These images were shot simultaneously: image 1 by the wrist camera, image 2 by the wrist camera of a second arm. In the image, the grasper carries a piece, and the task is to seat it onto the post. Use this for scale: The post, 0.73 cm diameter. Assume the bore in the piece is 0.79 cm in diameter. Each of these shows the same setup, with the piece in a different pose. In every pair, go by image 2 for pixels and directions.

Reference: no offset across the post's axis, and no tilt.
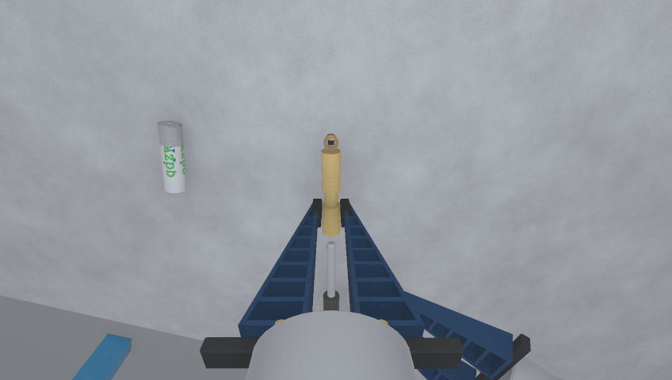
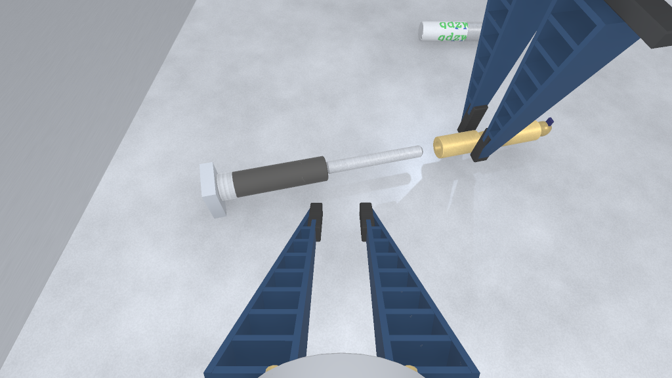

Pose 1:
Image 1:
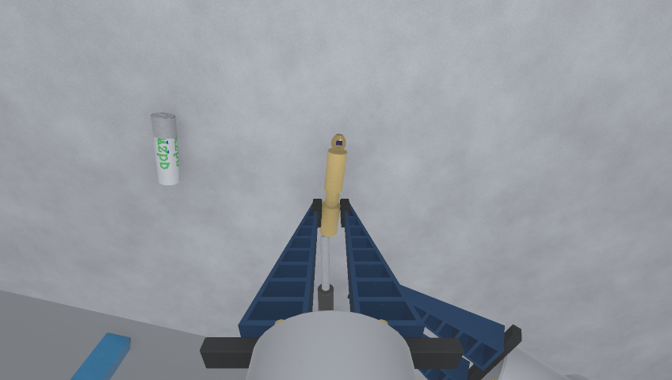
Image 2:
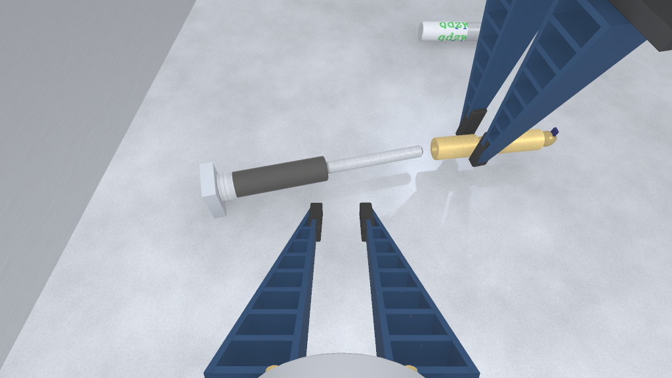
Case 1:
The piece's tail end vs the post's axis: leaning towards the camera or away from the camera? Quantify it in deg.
3 degrees towards

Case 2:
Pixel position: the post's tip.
[421, 150]

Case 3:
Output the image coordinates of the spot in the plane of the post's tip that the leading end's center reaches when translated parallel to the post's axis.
[424, 150]

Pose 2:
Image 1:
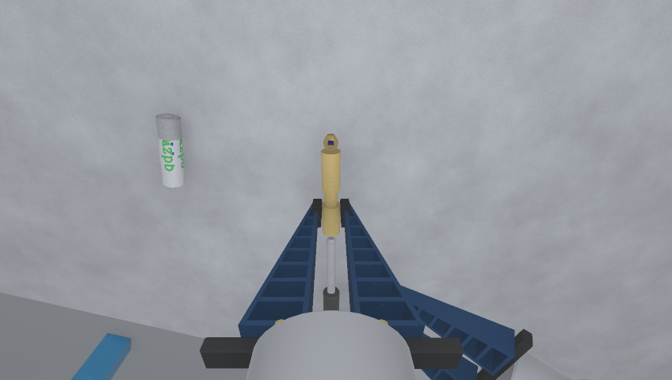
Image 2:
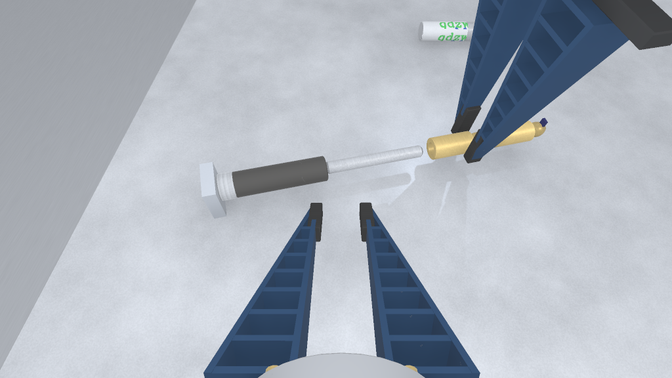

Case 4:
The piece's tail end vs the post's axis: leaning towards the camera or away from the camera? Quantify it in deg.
0 degrees

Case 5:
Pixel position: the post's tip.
[421, 150]

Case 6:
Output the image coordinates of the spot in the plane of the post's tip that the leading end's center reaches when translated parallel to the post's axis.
[421, 150]
